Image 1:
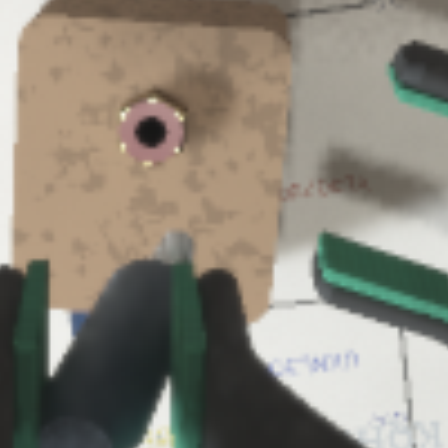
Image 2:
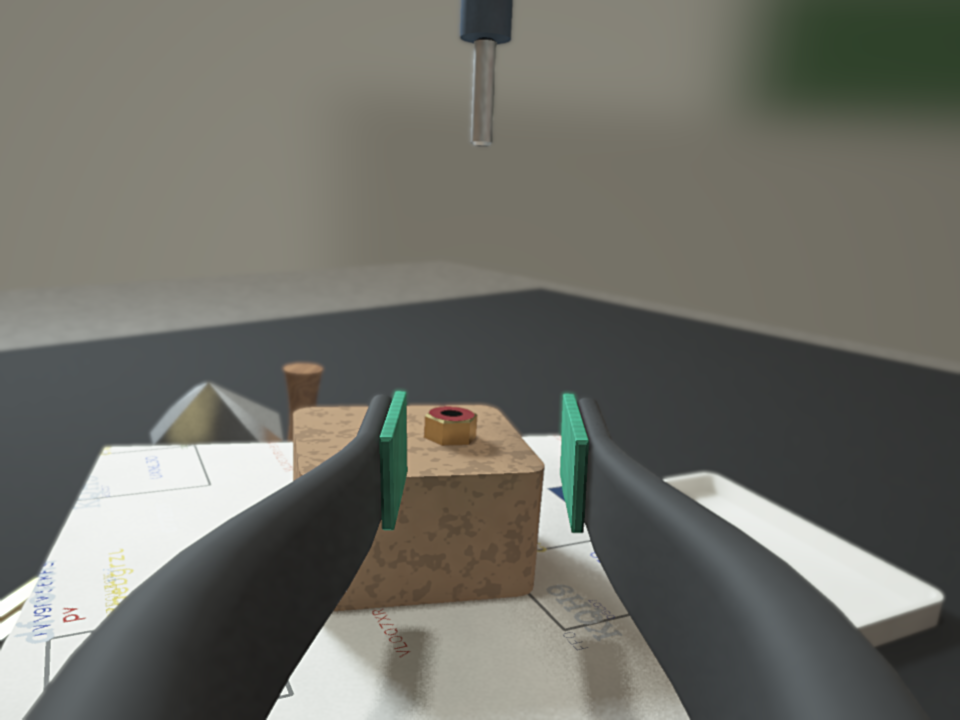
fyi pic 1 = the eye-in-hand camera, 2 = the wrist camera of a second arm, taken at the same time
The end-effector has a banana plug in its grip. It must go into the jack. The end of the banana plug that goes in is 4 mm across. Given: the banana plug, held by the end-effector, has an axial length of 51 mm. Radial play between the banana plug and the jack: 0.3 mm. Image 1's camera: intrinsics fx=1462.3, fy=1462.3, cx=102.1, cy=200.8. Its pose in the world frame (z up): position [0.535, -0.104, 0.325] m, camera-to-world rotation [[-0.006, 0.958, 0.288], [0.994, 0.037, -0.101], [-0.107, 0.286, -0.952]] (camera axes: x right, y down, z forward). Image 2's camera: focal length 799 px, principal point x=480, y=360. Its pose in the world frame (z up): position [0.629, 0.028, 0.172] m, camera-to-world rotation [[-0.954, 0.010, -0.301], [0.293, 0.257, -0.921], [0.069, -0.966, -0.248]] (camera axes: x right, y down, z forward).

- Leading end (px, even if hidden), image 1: x=178, y=245
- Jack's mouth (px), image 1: x=151, y=131
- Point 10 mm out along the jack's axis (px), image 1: x=145, y=149
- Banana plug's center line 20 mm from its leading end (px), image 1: x=146, y=310
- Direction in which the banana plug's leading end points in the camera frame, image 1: [0.20, -0.28, 0.94]
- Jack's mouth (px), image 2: x=451, y=413
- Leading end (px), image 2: x=481, y=146
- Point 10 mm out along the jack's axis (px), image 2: x=454, y=365
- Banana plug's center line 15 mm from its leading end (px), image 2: x=484, y=57
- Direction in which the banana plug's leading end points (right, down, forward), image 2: [-0.04, 0.99, 0.16]
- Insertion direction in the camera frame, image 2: [-0.07, 0.97, 0.25]
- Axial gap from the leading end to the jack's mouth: 52.1 mm
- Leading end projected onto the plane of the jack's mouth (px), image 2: x=462, y=424
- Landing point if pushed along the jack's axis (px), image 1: x=199, y=131
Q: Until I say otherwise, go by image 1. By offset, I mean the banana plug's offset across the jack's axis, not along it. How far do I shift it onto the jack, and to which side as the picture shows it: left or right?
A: 7.0 mm to the left
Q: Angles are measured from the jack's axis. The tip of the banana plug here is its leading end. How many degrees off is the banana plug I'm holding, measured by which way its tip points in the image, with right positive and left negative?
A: 6°
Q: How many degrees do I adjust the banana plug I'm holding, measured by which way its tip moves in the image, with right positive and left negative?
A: -6°
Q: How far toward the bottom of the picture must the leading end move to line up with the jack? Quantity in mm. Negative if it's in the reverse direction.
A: 0.3
